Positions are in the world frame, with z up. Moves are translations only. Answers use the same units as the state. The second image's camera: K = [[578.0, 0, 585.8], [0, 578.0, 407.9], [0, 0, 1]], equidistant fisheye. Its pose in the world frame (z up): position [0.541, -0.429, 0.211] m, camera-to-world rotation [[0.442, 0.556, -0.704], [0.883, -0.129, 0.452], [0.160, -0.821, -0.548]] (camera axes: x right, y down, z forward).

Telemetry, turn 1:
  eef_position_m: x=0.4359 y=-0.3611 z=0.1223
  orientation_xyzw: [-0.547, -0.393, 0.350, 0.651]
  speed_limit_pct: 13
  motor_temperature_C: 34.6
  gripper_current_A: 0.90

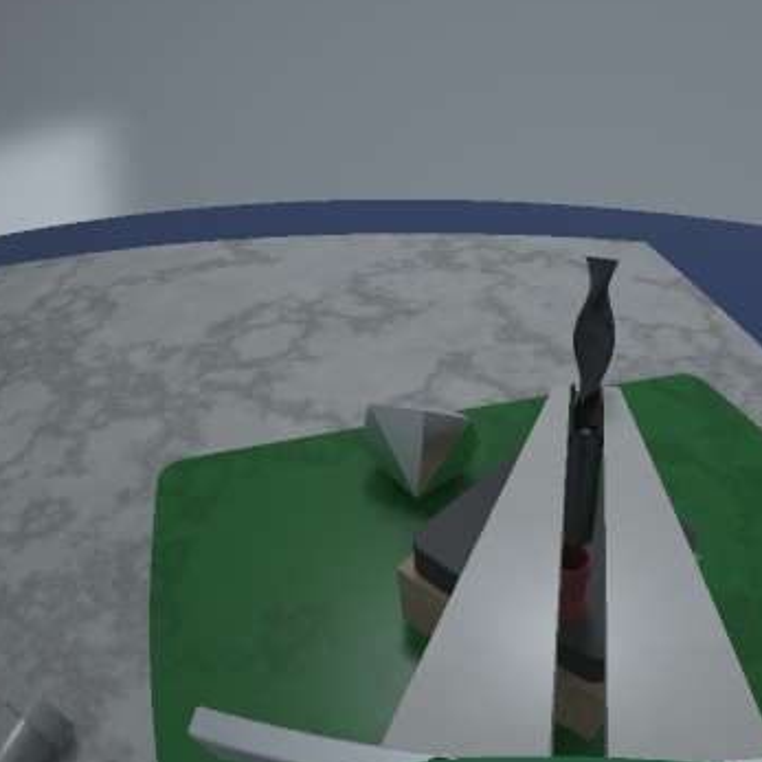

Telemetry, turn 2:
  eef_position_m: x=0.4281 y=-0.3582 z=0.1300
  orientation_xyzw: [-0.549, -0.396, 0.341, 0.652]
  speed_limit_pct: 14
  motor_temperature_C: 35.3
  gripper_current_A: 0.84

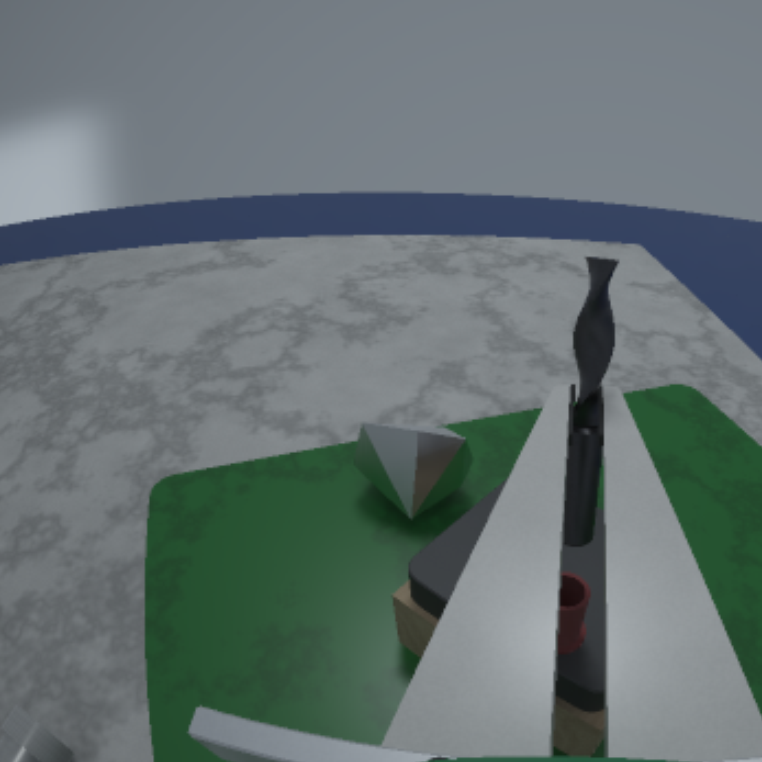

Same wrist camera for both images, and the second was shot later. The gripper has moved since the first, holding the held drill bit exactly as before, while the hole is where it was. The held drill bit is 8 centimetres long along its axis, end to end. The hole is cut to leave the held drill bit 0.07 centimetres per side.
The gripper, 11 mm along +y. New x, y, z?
x=0.4281 y=-0.3472 z=0.1300
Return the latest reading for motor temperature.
35.3 C
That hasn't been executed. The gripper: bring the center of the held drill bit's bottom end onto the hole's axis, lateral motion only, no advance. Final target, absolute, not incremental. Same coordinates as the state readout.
x=0.4333 y=-0.3608 z=0.1300
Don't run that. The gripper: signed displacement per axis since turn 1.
x=-0.0078 y=0.0029 z=0.0077
